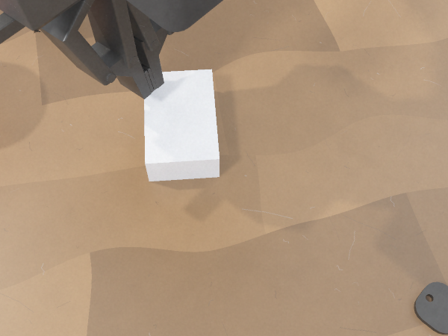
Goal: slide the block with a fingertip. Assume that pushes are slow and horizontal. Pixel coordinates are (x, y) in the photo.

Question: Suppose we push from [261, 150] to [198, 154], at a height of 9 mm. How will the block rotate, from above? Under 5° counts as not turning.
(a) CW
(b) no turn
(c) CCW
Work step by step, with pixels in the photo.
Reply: In the photo, it goes mostly left.
The center of mass is at [181, 124].
The push's line passes below the center of mass.
Pushing left, below the center of mass, turns it clockwise.
Answer: a
